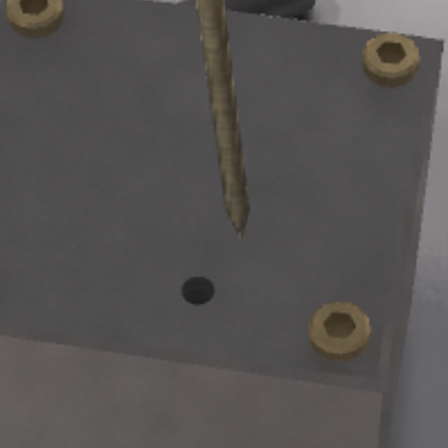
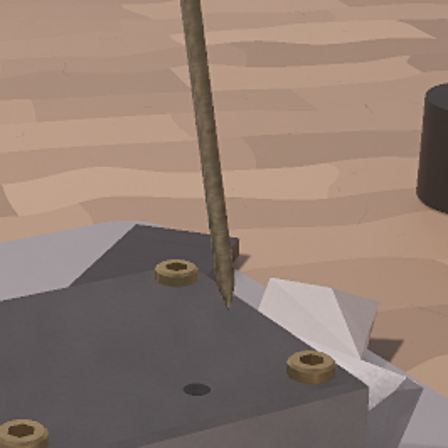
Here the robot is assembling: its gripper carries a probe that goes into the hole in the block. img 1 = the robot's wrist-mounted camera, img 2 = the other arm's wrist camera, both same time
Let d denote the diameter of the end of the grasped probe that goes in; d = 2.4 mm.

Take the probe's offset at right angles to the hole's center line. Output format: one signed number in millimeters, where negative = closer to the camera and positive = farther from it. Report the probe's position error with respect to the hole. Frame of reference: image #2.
3.1
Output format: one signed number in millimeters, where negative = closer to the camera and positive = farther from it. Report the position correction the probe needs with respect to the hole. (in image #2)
-3.1
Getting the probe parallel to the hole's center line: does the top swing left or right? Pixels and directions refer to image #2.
right
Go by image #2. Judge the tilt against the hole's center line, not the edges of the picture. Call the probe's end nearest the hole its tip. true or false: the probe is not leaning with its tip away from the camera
true
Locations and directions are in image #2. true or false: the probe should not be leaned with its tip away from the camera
false
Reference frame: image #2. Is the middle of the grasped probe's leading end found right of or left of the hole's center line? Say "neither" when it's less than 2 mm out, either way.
right
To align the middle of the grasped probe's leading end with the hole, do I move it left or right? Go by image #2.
left
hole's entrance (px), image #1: (197, 290)
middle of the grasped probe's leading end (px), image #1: (241, 236)
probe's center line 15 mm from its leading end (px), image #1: (225, 116)
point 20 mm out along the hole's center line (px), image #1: (183, 168)
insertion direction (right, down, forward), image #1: [0.00, 0.37, 0.93]
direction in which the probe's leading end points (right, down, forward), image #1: [0.06, 0.51, 0.86]
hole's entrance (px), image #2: (196, 389)
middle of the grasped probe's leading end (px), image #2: (229, 309)
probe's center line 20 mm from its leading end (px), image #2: (209, 154)
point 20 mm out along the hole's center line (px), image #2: (199, 242)
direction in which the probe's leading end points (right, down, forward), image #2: [0.14, 0.91, 0.38]
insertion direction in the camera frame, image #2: [0.00, 0.89, 0.46]
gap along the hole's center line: 9.8 mm
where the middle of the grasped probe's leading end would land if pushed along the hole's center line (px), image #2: (226, 379)
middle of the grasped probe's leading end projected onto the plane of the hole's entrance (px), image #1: (244, 291)
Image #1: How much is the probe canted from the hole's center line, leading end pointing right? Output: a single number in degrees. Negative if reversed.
3
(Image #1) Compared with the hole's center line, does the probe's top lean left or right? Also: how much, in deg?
left, 3°
